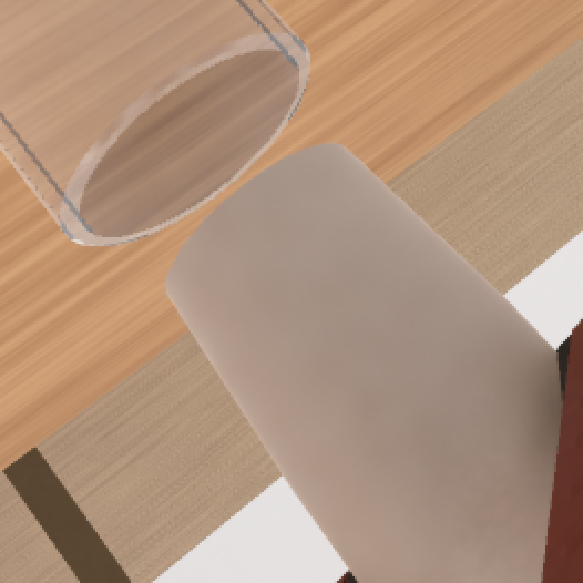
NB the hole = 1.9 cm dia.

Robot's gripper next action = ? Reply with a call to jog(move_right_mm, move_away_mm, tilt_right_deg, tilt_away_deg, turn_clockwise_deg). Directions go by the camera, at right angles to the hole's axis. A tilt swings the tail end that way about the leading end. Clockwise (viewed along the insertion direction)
jog(-0.1, 0.1, 0, 0, 0)
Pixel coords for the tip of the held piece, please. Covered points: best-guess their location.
(261, 223)
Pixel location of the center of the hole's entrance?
(194, 145)
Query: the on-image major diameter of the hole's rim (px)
268
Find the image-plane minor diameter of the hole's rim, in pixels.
107
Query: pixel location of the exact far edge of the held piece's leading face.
(284, 251)
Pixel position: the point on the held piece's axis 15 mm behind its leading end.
(395, 384)
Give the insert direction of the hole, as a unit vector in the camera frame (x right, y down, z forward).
[-0.66, -0.67, 0.34]
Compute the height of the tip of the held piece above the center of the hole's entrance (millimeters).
8.0
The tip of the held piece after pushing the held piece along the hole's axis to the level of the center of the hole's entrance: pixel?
(195, 144)
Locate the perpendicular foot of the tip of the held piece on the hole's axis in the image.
(260, 224)
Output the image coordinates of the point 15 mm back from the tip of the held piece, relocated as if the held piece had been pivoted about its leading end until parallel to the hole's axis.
(395, 384)
